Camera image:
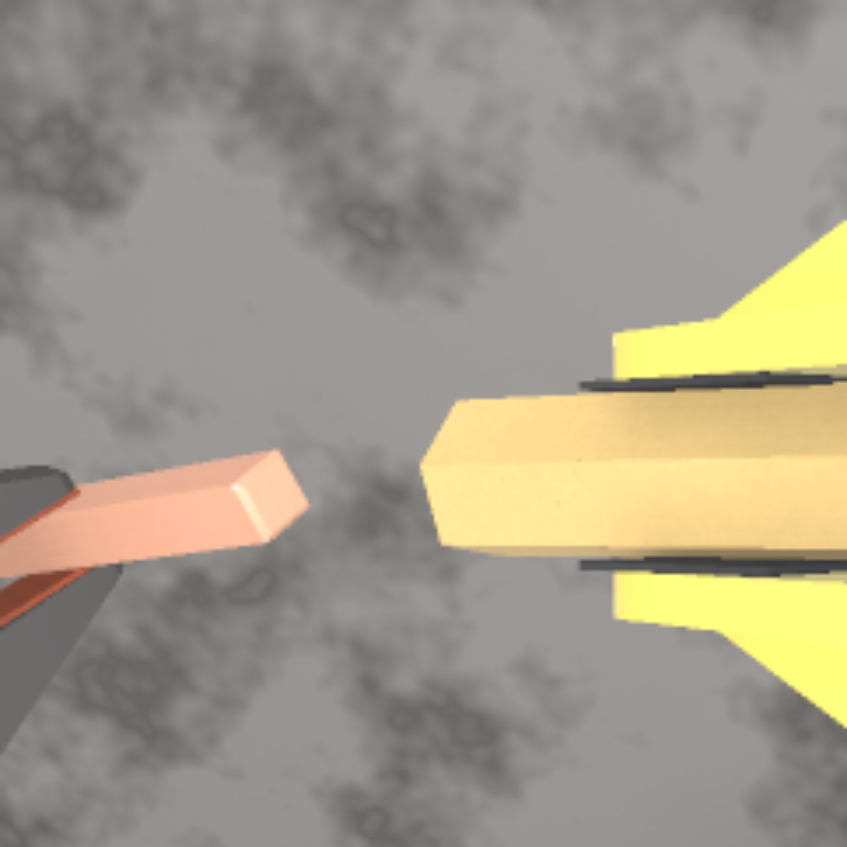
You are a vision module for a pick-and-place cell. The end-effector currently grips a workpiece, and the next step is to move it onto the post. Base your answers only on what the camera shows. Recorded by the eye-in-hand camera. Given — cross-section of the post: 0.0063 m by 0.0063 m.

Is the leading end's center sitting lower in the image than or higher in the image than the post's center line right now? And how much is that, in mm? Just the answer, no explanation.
lower, 1 mm

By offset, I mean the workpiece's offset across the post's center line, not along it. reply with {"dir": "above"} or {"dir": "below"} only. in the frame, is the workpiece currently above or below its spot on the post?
{"dir": "below"}

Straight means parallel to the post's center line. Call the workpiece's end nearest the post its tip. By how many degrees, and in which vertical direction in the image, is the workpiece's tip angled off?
6° up

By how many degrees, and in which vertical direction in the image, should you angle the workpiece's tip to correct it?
6° down

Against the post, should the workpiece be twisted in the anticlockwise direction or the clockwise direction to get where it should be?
anticlockwise

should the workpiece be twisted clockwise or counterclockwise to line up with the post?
counterclockwise

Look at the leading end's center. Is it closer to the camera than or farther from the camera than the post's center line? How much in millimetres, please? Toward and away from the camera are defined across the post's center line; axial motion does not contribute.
0 mm

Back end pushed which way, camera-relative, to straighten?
Toward the camera.

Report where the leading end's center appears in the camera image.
(474, 478)

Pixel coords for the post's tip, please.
(276, 495)

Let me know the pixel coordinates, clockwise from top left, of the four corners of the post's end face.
(242, 486), (281, 454), (308, 503), (271, 536)

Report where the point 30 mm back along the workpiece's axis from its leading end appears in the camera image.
(784, 473)

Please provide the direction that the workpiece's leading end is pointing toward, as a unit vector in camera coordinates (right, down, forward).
[-0.82, 0.04, 0.58]

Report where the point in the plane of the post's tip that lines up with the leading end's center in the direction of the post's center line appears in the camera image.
(275, 508)
